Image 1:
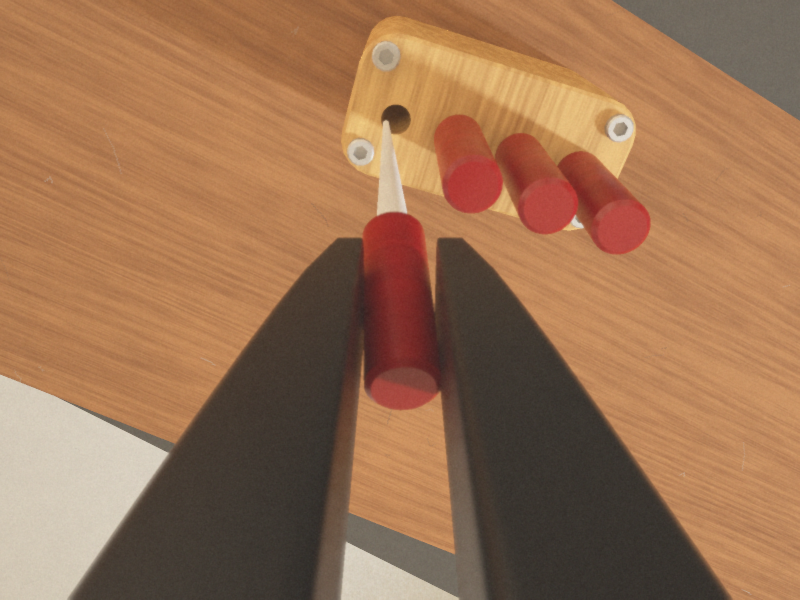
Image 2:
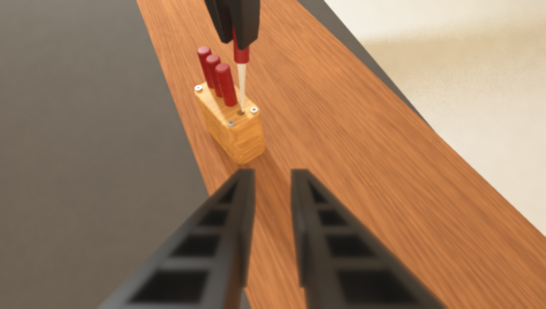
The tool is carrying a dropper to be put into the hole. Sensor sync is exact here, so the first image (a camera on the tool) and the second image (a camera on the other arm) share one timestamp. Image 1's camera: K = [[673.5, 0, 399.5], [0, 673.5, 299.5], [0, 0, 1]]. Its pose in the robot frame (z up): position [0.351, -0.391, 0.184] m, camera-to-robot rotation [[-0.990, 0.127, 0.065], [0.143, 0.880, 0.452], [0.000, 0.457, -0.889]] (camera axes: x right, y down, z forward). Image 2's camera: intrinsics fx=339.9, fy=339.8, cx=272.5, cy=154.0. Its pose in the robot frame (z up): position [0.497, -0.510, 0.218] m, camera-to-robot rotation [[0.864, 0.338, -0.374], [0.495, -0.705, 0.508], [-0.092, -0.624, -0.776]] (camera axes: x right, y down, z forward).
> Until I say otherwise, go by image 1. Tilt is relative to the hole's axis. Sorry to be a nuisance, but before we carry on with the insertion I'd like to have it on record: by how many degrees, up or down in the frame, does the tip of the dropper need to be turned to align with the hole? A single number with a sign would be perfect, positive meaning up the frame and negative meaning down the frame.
-15°

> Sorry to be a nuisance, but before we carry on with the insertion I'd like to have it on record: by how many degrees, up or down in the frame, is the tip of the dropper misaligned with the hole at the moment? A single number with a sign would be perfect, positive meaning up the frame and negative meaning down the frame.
+15°

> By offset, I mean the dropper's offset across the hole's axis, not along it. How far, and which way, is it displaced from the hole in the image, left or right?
2.3 mm left

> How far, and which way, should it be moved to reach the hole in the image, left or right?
2.3 mm right
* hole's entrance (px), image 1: (395, 119)
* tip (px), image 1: (385, 123)
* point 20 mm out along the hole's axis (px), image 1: (395, 140)
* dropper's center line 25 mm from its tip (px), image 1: (389, 181)
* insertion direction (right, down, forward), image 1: [0.00, -0.46, 0.89]
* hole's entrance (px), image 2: (240, 112)
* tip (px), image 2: (242, 111)
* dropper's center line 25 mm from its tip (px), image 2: (242, 83)
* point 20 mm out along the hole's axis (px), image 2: (236, 94)
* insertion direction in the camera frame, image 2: [0.09, 0.62, 0.78]
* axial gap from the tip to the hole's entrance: 2.0 mm
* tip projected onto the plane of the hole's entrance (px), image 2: (243, 113)
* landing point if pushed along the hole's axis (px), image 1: (386, 121)

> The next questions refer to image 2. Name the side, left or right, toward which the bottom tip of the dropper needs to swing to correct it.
right

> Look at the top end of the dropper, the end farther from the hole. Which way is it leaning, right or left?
Right
